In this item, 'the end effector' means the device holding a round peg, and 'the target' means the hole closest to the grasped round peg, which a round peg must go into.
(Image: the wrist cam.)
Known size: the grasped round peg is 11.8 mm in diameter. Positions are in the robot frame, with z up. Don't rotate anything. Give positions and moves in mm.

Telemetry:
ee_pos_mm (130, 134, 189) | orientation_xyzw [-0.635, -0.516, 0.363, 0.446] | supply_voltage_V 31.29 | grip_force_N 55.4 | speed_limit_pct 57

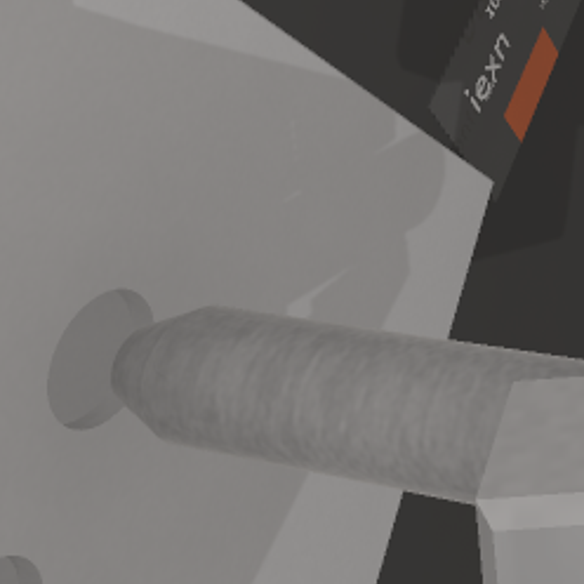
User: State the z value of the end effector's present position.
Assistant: 189 mm

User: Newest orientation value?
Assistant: [-0.635, -0.516, 0.363, 0.446]

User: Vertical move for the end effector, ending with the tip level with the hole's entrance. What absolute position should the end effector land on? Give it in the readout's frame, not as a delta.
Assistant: (130, 134, 184)
